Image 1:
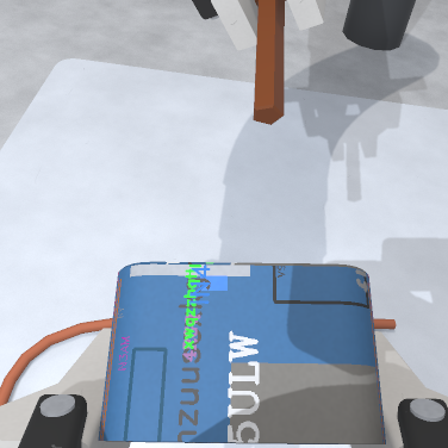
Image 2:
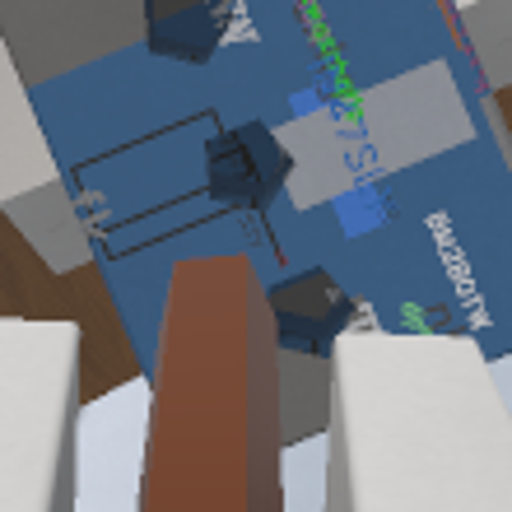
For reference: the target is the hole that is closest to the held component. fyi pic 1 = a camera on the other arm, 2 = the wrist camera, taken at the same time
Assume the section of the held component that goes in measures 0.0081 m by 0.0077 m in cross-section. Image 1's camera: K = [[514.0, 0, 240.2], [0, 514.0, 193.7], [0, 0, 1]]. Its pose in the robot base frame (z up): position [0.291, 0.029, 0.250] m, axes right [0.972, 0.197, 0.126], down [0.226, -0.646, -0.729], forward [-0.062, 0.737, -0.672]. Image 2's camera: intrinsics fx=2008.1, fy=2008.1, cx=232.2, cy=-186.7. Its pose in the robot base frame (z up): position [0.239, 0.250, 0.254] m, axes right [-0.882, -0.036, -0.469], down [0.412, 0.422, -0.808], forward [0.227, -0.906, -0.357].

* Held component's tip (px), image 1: (267, 116)
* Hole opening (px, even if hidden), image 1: (259, 312)
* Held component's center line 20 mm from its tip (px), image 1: (268, 58)
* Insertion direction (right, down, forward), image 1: [-0.01, 0.90, -0.44]
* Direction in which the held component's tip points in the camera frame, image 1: [-0.05, 0.86, -0.51]
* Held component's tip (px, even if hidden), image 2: (216, 303)
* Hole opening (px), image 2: (247, 166)
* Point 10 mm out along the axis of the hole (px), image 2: (247, 186)
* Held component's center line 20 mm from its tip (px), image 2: (210, 415)
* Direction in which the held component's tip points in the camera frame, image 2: [0.01, -0.09, 1.00]
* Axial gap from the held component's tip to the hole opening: 0.049 m
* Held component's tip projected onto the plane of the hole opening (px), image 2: (224, 175)
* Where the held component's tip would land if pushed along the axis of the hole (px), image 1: (270, 312)
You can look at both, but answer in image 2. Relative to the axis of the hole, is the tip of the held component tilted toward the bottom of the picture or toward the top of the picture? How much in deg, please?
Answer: Up, 5.2 deg
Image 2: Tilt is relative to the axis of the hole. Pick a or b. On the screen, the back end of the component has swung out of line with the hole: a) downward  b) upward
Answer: a
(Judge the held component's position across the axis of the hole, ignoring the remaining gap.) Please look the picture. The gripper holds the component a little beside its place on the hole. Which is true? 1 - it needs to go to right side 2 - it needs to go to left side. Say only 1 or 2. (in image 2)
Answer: 1
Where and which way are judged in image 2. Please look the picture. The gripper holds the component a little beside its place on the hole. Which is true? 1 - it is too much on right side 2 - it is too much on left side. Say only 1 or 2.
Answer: 2
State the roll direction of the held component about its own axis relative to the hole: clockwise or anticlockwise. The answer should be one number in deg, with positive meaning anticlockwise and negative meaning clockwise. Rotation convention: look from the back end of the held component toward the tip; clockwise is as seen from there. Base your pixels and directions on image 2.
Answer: -17.3
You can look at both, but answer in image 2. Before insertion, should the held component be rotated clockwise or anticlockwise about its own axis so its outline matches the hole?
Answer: Anticlockwise
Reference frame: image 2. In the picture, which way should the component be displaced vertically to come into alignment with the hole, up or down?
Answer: Up
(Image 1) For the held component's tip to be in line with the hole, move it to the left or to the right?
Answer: Left
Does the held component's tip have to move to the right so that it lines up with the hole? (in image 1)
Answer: No
